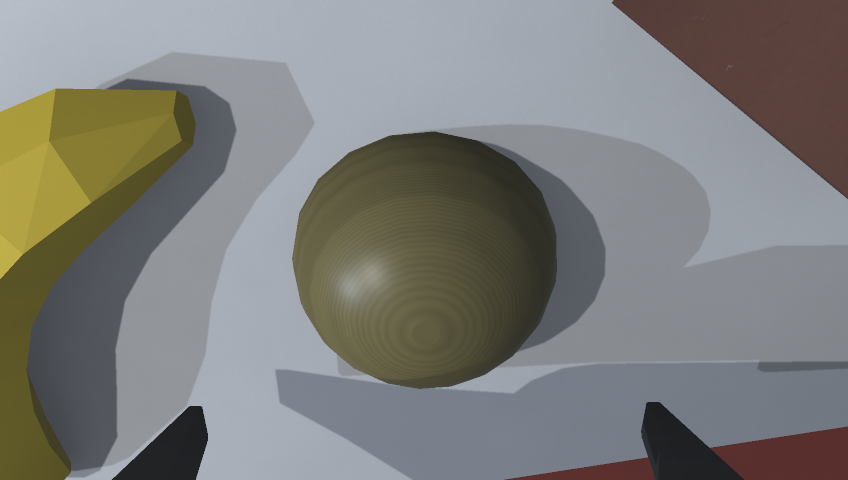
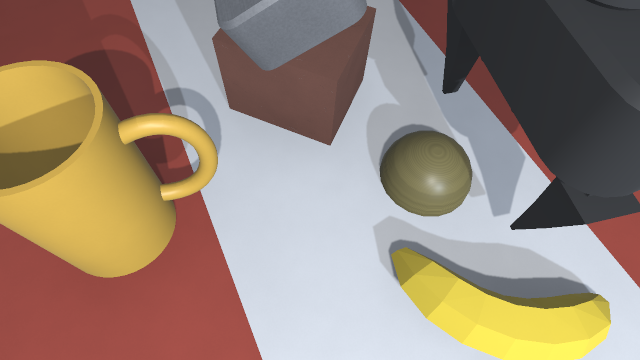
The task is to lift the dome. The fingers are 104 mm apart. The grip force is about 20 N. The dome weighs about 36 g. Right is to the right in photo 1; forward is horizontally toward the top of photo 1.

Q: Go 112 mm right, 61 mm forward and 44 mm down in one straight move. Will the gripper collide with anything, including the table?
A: Yes
